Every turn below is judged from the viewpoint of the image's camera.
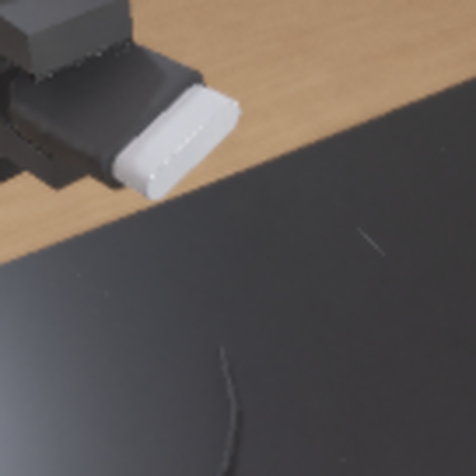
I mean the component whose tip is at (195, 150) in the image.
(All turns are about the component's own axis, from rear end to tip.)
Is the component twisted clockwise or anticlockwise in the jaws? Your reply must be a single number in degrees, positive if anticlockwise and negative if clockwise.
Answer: +15.7

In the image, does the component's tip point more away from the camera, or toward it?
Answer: toward
